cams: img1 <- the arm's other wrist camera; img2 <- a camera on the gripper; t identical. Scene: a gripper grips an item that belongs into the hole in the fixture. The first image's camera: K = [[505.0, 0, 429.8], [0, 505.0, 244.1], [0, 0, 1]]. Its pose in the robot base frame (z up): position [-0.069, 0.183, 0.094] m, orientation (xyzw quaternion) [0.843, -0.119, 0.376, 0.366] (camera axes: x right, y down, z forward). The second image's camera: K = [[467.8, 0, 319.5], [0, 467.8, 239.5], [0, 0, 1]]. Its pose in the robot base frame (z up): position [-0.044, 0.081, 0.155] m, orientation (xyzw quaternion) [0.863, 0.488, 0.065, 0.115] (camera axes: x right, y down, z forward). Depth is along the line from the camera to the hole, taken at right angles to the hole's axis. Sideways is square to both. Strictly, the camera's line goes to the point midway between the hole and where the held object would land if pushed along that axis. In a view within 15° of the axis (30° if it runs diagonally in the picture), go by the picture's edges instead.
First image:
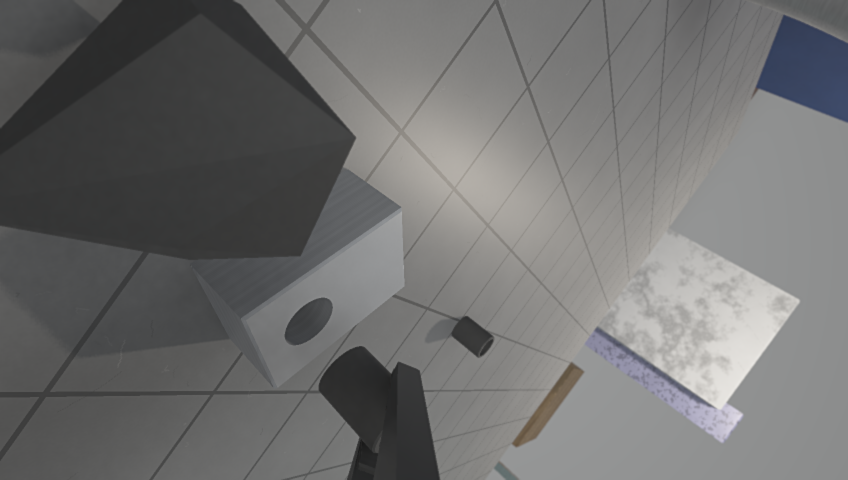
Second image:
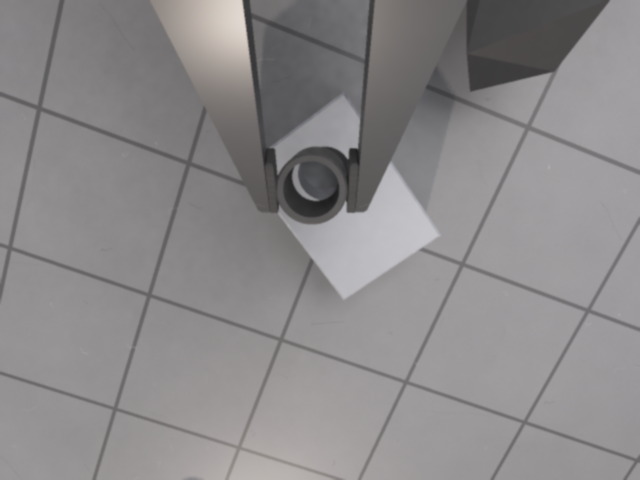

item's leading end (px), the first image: [343, 370]
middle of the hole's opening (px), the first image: [309, 321]
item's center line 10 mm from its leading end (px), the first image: [369, 398]
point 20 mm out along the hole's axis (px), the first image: [360, 370]
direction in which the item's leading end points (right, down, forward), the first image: [-0.70, -0.56, 0.44]
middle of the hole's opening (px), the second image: [324, 173]
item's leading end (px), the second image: [316, 177]
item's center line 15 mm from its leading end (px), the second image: [312, 186]
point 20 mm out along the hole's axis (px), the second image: [325, 184]
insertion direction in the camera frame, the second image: [0.00, -0.26, 0.96]
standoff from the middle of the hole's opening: 16.4 mm
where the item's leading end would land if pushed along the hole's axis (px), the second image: [316, 169]
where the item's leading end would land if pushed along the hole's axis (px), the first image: [302, 329]
